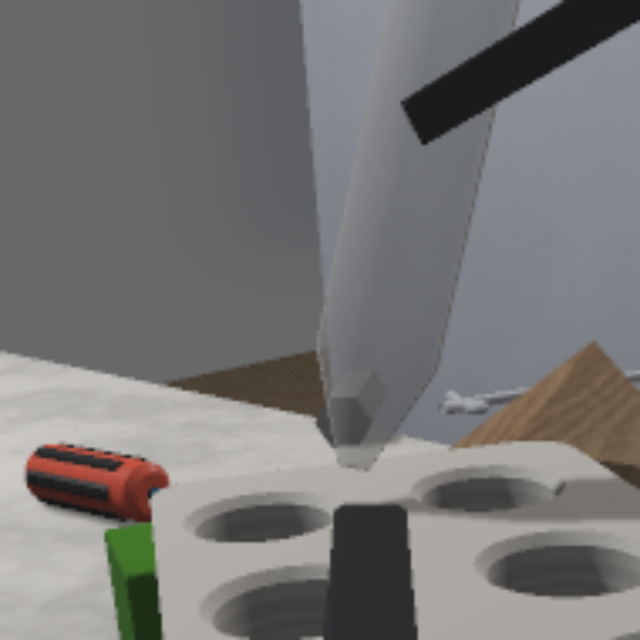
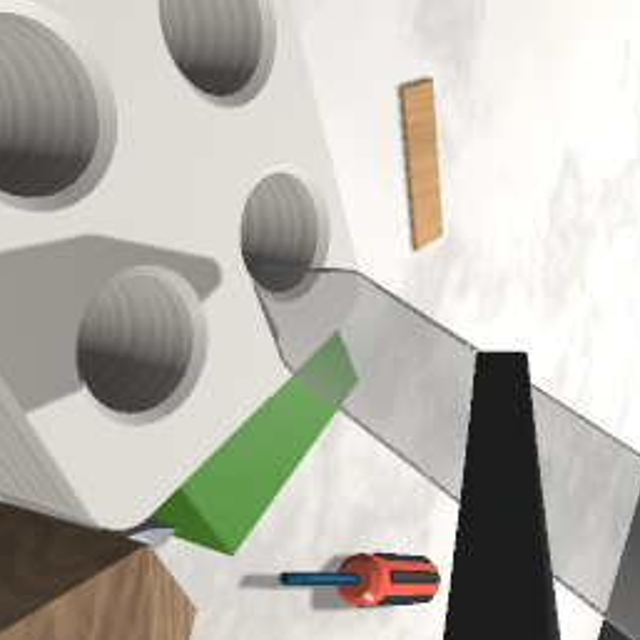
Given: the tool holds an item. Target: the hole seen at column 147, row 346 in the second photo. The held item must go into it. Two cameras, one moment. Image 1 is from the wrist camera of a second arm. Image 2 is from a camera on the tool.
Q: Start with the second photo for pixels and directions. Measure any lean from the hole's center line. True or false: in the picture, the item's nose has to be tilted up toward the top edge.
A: False

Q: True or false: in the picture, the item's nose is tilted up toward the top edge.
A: True

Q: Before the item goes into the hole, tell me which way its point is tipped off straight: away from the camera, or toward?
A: Away

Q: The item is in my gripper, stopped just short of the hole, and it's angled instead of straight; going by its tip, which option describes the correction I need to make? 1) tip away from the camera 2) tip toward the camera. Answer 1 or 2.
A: 2

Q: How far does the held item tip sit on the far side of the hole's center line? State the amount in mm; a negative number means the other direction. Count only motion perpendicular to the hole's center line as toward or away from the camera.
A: 19.8

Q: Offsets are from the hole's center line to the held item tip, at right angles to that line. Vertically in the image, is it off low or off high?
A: High

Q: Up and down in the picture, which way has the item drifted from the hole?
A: Up

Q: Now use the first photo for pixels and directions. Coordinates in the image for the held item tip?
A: (353, 467)

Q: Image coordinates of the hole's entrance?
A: (487, 487)

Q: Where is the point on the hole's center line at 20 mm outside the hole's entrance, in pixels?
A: (483, 386)

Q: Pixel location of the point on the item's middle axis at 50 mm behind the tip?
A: (410, 203)

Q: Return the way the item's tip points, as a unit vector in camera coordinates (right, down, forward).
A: [-0.21, 0.97, 0.11]

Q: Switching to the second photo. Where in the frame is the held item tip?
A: (264, 278)

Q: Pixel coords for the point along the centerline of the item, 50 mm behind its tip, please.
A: (434, 399)

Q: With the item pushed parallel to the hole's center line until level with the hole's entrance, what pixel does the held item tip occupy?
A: (236, 274)

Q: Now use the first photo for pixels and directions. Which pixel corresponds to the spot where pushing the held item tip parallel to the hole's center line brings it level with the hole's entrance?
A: (355, 504)

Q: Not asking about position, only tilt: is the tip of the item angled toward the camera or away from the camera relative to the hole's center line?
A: toward

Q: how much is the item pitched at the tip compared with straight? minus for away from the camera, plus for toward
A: +14°

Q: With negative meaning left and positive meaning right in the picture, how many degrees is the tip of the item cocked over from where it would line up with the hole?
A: -16°

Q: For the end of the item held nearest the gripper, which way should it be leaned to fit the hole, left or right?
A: left
